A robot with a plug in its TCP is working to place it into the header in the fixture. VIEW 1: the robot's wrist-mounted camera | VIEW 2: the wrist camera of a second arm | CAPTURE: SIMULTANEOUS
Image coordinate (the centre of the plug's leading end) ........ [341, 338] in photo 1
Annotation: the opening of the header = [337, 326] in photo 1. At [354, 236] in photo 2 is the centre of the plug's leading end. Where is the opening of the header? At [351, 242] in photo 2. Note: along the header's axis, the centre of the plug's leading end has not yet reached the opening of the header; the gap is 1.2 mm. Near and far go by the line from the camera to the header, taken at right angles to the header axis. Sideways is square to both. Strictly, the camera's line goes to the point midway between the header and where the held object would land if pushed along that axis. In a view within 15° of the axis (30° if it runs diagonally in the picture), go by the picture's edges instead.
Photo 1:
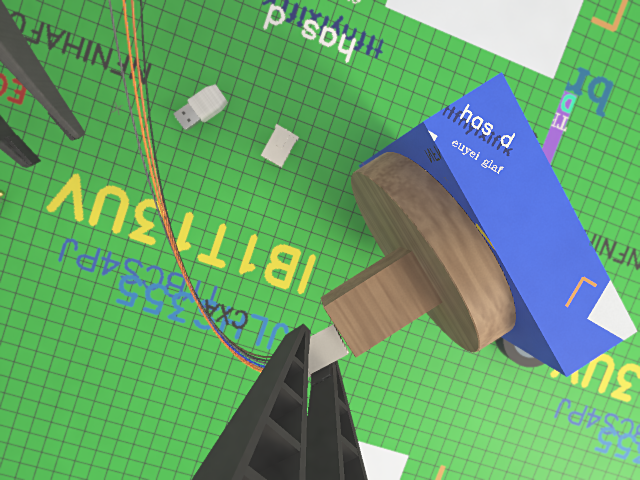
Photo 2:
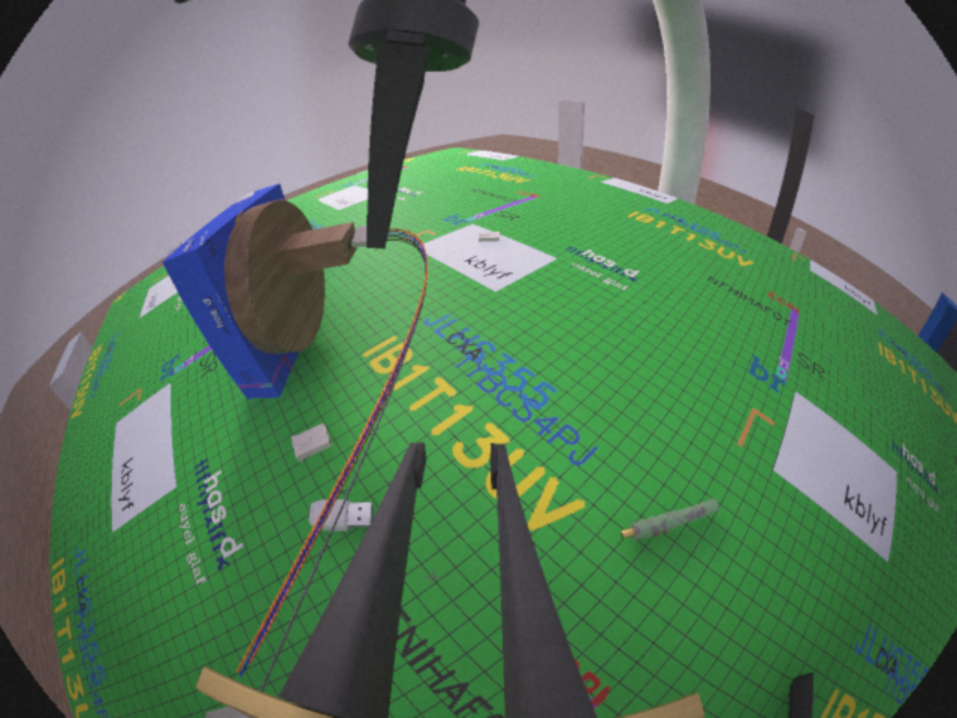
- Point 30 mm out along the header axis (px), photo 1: [283, 360]
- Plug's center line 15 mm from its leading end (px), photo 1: [313, 353]
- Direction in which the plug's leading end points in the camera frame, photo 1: [0.88, -0.48, -0.03]
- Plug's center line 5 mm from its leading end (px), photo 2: [362, 236]
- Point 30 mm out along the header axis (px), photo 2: [396, 235]
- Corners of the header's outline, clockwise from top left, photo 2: [353, 233], [355, 240], [348, 251], [346, 244]
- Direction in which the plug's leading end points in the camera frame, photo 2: [-1.00, 0.00, 0.02]
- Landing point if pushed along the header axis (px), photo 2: [353, 237]
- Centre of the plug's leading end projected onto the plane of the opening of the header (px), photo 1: [343, 337]
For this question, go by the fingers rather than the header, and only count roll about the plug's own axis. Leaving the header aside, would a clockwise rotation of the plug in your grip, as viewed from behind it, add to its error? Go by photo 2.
No
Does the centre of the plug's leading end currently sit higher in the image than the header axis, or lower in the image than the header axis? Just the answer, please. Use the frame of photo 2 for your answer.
Higher
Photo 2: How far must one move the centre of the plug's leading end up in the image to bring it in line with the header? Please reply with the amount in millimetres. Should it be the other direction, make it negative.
-3.1
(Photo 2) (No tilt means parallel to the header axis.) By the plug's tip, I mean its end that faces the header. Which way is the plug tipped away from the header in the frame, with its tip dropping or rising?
rising
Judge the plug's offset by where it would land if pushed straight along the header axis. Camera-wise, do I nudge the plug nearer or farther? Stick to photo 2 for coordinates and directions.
nearer
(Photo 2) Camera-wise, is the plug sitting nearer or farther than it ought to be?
farther
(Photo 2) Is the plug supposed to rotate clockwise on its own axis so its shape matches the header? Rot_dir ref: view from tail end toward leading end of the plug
Yes
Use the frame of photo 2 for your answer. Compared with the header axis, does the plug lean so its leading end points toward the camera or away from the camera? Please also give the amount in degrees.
Away, 2°
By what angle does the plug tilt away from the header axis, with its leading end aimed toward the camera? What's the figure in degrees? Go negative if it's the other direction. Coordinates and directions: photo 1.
2
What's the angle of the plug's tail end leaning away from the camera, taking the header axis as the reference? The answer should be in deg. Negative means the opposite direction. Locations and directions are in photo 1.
2
